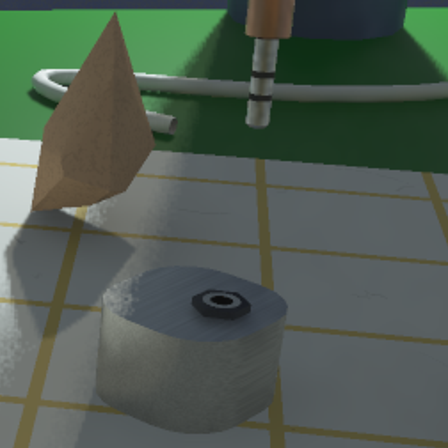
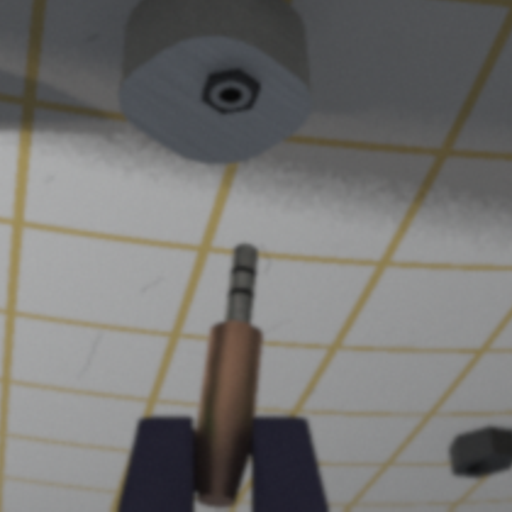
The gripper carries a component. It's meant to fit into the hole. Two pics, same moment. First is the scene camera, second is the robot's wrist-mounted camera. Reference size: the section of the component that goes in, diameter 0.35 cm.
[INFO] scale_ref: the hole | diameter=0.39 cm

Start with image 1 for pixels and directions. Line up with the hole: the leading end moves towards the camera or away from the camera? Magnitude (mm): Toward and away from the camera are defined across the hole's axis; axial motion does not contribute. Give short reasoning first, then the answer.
Image 1: leading end at (256, 126), hole at (221, 300)
Image 2: leading end at (246, 248), hole at (230, 95)
Let g be the gap along the axis, d the offset away from image 1's camera, and s the offset to the right in image 1
s ≈ 1.9 mm
In image 1 it looks 27.5 mm out along the axis: 0.92 g + 0.4 d = 27.5
In image 2 it looks 2.0 mm across the axis (right is positive): -0.97 d + 0.25 s = 2.0
Solving: g = 30.6 mm, d = -1.6 mm
=> Away, 1.6 mm
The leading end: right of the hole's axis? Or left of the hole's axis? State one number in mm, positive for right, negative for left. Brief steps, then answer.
Leading end at (256, 126), hole at (221, 300)
Gap along the axis ≈ 30.6 mm
Pushed straight in, it lands at (232, 305)
Its miss has a component of 11.3 px right
Scale that way ≈ 6.08 px/mm
Offset = 11.3 / 6.08 = 1.9 mm
=> +1.9
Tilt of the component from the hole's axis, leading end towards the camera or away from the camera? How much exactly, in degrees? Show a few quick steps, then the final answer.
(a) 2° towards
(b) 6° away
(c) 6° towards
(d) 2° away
Leading end at (256, 126)
10 mm back along its center line: (264, 61)
If it were straight, that would be at (265, 63)
The difference has a component of 1.7 px away from the camera
At about 1.64 px/mm, that's 1.7 / 1.64 = 1.0 mm
Its rear end leans asin(1.0 / 10) = 6° that way, so its leading end points towards the camera
=> c
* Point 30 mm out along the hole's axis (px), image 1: (244, 126)
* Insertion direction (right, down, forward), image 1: [-0.03, 0.87, 0.49]
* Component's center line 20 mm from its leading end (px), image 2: (231, 373)
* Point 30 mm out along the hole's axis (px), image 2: (231, 250)
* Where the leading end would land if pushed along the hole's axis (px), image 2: (243, 89)
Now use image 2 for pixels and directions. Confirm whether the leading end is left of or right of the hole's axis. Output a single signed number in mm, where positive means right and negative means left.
+2.0
